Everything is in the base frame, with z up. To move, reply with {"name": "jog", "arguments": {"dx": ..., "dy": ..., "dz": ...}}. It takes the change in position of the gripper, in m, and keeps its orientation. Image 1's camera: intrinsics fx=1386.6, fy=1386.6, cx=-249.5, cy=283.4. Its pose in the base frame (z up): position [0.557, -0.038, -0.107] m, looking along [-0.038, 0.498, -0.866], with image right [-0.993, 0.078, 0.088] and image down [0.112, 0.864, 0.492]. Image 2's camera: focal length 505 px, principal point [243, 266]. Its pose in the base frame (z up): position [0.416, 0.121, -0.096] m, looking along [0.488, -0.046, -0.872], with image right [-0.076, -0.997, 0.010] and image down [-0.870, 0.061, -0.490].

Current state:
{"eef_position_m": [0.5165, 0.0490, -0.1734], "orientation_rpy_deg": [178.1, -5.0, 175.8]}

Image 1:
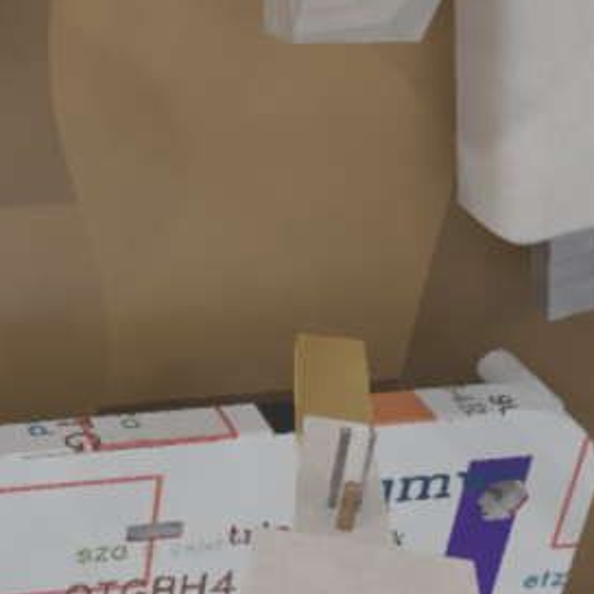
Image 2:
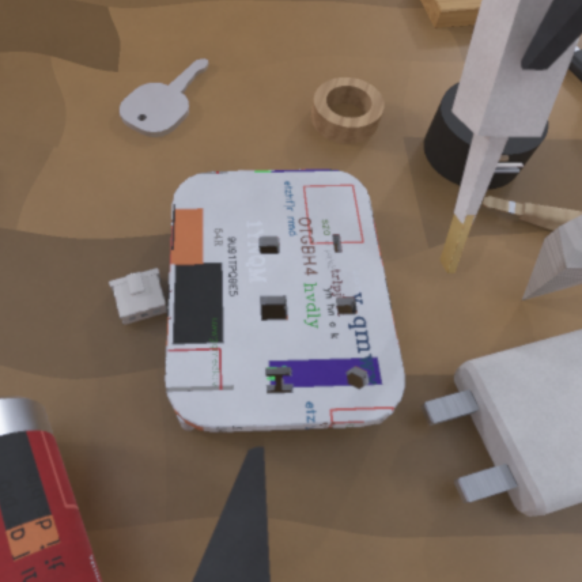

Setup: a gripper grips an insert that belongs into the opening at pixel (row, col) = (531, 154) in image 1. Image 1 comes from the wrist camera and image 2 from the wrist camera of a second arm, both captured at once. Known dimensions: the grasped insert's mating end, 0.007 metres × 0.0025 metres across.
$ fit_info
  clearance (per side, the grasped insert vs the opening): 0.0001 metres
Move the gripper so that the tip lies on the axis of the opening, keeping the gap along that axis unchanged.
{"name": "jog", "arguments": {"dx": 0.0153, "dy": 0.0307, "dz": 0.0000}}
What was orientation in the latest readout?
[178.1, -5.0, 175.8]
